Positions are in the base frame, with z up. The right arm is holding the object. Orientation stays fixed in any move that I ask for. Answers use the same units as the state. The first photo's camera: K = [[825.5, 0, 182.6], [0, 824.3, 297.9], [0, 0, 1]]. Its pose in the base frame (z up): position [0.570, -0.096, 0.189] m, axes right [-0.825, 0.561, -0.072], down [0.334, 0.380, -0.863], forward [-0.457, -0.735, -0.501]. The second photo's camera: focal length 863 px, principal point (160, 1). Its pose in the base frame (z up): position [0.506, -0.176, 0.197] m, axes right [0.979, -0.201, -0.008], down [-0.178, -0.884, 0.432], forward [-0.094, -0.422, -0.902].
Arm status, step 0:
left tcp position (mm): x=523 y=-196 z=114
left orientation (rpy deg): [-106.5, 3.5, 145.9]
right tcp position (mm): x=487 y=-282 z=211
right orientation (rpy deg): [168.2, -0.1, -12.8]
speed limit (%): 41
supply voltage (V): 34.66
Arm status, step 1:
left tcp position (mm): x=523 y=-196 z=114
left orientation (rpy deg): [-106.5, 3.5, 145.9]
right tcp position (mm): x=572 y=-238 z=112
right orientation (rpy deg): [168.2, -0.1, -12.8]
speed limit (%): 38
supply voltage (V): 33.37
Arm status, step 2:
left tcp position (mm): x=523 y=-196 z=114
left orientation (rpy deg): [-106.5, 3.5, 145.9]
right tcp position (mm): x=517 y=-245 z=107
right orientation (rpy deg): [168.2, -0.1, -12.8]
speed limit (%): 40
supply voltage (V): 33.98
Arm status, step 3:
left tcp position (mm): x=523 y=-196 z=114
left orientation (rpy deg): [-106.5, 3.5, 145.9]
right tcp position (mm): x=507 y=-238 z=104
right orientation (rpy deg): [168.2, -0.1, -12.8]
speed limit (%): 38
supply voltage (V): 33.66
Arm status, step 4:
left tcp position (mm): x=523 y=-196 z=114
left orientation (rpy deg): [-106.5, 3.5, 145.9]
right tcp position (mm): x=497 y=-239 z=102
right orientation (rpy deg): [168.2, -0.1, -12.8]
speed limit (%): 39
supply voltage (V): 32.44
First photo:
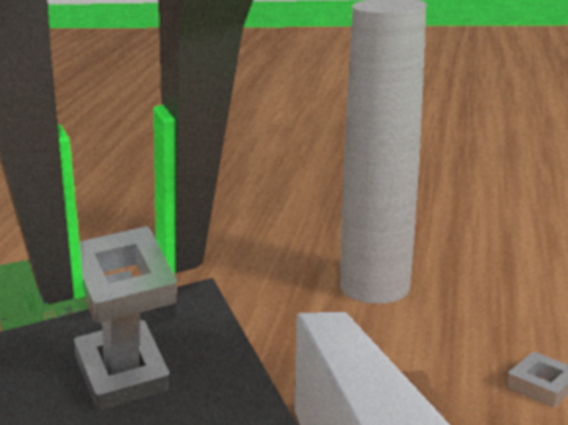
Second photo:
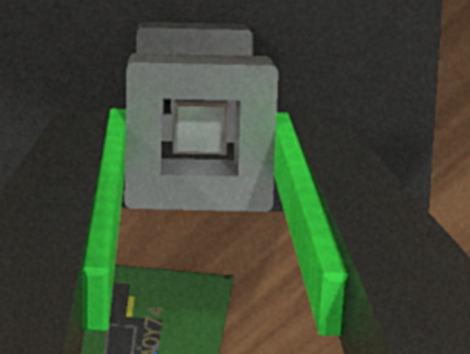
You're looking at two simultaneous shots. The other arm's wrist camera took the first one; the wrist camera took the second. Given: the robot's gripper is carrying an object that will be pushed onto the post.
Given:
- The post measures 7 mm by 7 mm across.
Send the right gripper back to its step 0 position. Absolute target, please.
x=487 y=-282 z=211
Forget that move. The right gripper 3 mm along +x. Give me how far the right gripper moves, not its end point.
x=3 y=0 z=0
